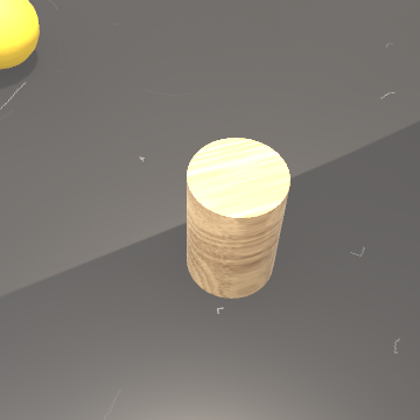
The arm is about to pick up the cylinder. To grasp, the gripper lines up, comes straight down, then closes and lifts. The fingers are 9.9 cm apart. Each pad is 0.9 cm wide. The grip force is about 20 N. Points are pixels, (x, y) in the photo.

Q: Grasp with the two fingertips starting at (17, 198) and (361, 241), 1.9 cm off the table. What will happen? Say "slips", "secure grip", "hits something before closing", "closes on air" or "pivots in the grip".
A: secure grip
